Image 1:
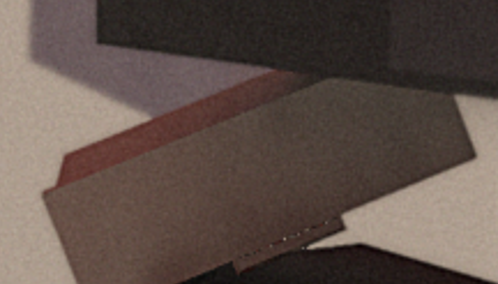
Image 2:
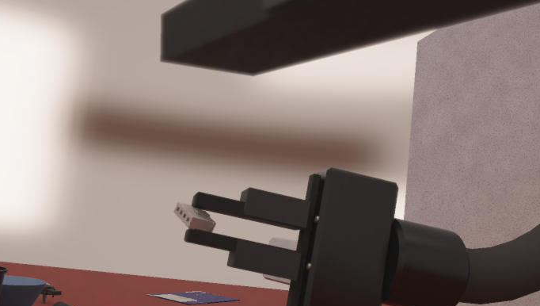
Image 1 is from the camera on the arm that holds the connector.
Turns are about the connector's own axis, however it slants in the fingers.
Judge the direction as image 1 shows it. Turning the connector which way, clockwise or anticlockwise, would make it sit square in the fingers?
clockwise

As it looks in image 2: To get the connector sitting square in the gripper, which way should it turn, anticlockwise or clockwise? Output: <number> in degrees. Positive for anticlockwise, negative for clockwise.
23

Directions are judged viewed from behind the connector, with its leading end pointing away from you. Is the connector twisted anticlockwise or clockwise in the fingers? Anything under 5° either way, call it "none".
anticlockwise
